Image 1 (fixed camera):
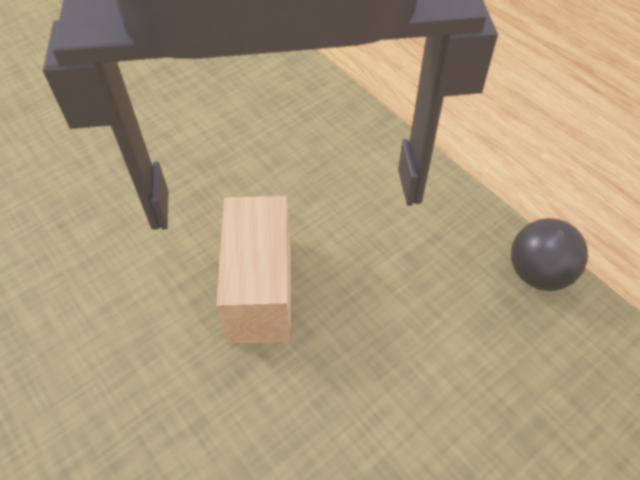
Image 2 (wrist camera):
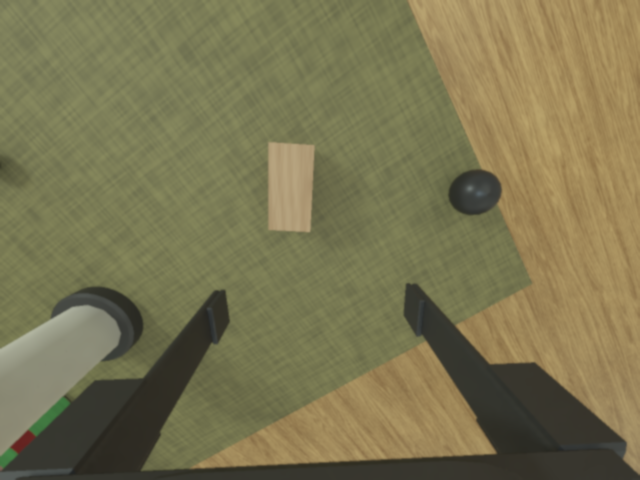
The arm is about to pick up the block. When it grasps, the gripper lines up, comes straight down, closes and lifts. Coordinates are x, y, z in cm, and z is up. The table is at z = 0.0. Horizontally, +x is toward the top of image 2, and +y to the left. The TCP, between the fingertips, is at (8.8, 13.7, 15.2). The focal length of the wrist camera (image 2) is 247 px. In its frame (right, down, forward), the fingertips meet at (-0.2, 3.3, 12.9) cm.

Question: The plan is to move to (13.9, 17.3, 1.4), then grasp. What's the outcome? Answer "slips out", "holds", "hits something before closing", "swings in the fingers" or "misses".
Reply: holds

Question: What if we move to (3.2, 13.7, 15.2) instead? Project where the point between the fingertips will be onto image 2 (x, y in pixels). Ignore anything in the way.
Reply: (316, 388)

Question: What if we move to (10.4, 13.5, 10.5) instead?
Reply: (318, 246)

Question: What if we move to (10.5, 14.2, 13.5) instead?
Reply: (307, 261)
